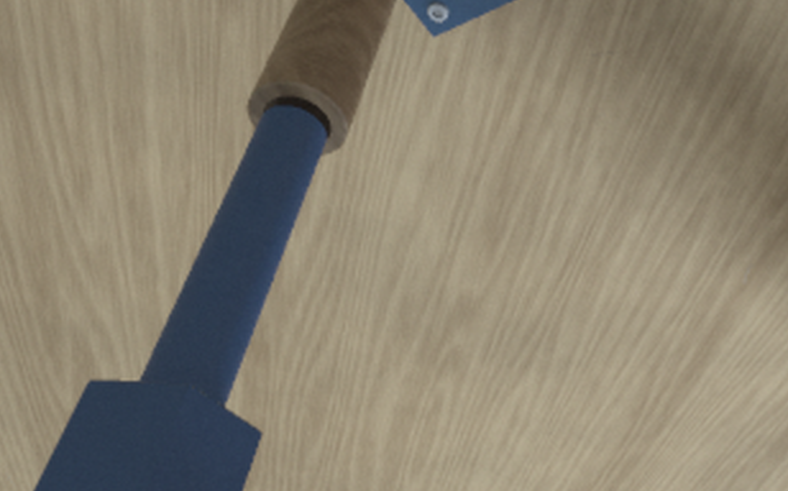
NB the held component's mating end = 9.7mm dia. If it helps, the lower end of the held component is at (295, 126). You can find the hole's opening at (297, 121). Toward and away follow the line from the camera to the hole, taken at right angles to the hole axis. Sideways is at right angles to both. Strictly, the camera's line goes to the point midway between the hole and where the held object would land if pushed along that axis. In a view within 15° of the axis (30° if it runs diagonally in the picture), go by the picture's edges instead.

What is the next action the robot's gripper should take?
It's lined up and straight, so guide it straight in.
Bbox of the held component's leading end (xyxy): [269, 106, 321, 145]
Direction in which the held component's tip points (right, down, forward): [0.04, -0.75, 0.66]
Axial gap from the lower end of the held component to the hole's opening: 1.1 mm
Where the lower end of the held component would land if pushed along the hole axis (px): (297, 121)
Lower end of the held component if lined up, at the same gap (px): (295, 126)
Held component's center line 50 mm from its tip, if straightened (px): (175, 412)
